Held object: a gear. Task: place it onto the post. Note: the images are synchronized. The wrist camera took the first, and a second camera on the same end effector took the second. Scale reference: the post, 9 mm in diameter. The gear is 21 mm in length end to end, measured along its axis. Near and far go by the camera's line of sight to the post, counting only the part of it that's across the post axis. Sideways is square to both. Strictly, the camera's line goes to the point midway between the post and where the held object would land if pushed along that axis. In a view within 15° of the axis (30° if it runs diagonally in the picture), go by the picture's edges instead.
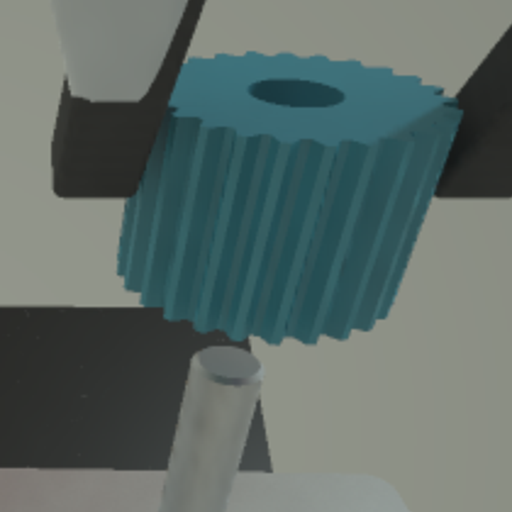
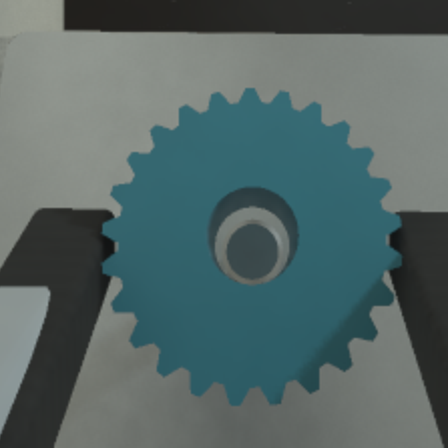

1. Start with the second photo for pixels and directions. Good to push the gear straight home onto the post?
Yes. It's lined up and straight, so push it straight on.
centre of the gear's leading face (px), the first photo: (249,276)
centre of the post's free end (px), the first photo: (229,361)
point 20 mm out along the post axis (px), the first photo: (266,213)
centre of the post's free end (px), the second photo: (252,251)
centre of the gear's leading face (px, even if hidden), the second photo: (252,245)
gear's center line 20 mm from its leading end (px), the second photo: (252,235)
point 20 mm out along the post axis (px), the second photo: (252,243)
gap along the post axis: 12.0 mm
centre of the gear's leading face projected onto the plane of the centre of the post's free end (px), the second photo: (252,250)
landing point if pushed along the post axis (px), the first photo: (228,360)
